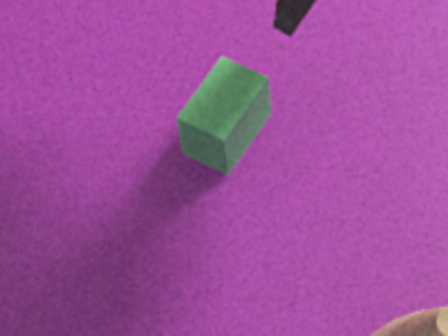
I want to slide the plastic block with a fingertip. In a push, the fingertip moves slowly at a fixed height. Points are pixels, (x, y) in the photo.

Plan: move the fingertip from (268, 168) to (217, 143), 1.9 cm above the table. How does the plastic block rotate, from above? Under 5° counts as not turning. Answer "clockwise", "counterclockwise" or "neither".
clockwise
